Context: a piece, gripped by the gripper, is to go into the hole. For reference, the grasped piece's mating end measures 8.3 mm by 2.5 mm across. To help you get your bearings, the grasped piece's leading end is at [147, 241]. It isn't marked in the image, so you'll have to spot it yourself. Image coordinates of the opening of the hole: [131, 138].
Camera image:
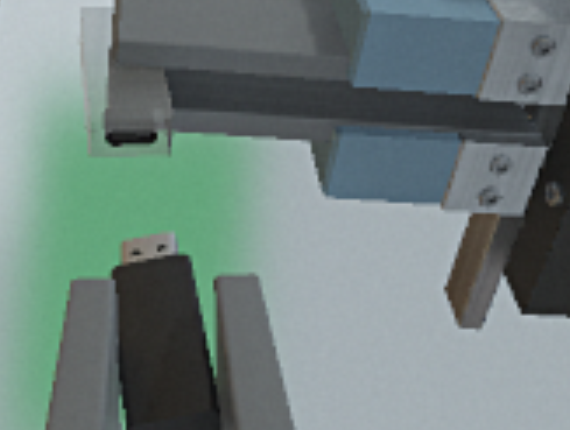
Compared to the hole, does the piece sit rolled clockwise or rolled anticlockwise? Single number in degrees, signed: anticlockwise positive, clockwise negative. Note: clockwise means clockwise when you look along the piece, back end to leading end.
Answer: 12
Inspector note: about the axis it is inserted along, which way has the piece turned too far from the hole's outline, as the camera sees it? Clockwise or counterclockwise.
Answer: counterclockwise
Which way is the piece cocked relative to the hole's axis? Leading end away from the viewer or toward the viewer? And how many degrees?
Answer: 2 deg away
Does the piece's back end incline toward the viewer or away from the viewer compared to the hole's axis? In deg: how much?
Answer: 2 deg toward
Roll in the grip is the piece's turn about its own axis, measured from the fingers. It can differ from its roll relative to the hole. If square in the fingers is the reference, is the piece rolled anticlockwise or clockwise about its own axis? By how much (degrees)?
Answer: 8 deg anticlockwise
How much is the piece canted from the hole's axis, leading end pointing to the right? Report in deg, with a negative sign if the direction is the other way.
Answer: 0
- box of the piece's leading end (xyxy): [119, 230, 176, 251]
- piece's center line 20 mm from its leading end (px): [163, 347]
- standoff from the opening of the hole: 27.6 mm
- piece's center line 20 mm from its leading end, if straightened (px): [164, 350]
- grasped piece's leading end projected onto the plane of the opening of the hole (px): [131, 127]
